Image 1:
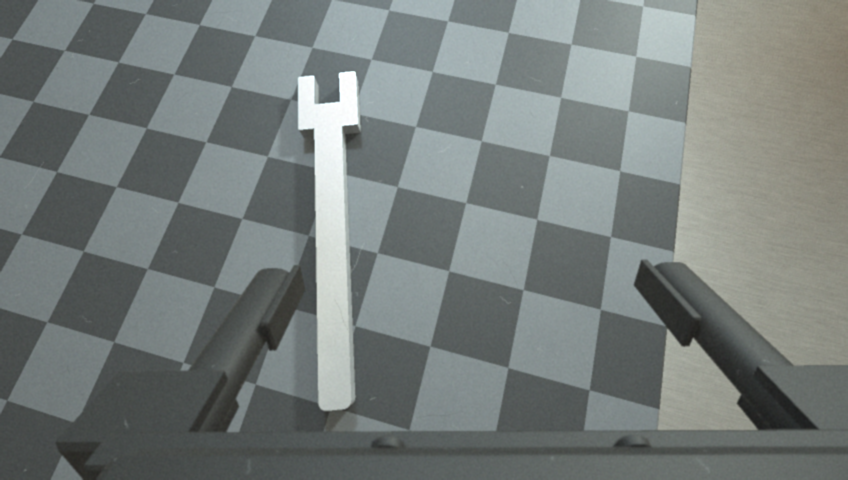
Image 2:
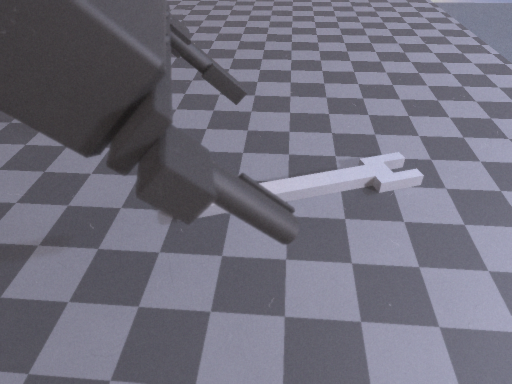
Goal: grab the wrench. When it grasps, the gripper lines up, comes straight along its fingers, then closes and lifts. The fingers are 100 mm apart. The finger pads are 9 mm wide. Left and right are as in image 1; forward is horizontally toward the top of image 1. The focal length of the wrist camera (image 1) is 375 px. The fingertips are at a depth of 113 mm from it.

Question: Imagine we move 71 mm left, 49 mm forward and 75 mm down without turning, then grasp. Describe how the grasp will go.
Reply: It's held firmly, and lifts cleanly.

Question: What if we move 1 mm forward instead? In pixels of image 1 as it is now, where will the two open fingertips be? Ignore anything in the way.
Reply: (303, 272) and (635, 267)

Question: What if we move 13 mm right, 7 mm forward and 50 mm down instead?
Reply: (372, 280) and (604, 277)

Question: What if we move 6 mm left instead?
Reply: (284, 277) and (616, 272)

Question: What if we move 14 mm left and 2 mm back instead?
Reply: (258, 283) and (590, 278)

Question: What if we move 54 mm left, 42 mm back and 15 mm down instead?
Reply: (140, 415) and (454, 414)

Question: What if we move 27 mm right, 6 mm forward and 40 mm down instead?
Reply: (403, 279) and (652, 276)

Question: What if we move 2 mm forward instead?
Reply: (303, 271) and (635, 266)
